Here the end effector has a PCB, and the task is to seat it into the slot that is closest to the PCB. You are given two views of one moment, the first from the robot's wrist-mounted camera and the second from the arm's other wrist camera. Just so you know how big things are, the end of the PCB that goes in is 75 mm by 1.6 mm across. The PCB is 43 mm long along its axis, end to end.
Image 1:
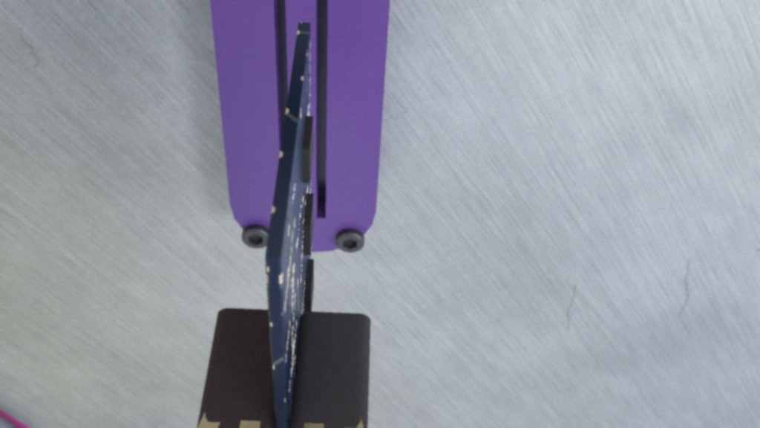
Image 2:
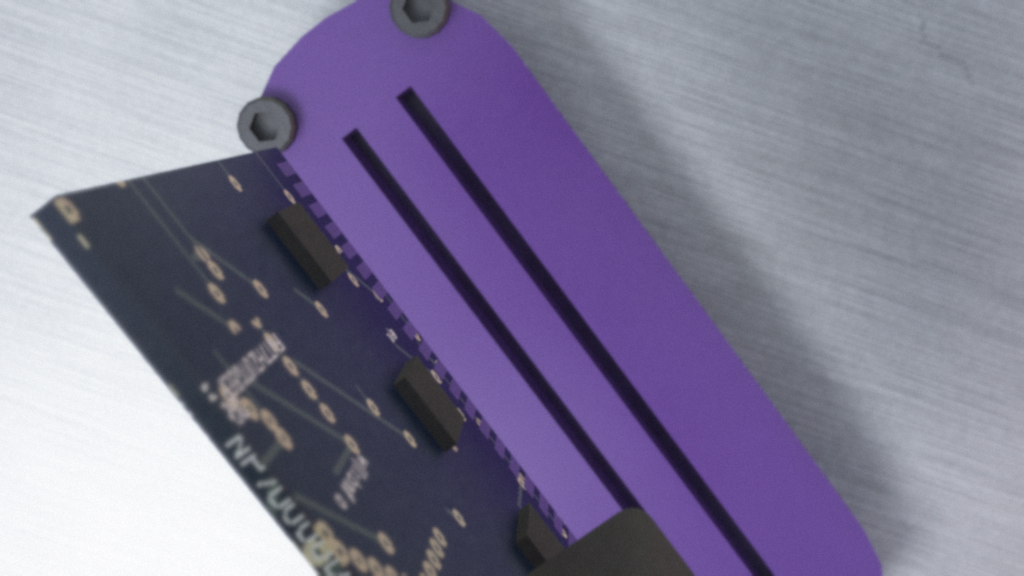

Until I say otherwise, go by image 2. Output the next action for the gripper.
It's lined up and straight, so push it straight in.

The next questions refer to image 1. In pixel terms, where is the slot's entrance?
(321, 80)

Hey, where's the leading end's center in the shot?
(307, 219)

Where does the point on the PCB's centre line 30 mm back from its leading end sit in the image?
(291, 371)

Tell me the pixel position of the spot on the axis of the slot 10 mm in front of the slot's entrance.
(318, 112)

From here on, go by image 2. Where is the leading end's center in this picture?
(546, 514)

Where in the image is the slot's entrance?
(549, 398)

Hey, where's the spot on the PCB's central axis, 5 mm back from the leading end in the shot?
(546, 537)

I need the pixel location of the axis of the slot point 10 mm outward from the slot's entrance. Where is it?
(548, 423)

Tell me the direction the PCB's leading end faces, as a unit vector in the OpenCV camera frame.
[0.04, -0.17, 0.98]

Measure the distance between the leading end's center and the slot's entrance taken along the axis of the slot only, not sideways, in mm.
38 mm

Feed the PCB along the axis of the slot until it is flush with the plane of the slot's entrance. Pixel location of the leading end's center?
(550, 398)

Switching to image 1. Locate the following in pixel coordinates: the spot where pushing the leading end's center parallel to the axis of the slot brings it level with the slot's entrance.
(321, 80)

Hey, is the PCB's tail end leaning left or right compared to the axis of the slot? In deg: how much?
0°

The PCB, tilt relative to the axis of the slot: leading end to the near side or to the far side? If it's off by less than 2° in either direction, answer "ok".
ok
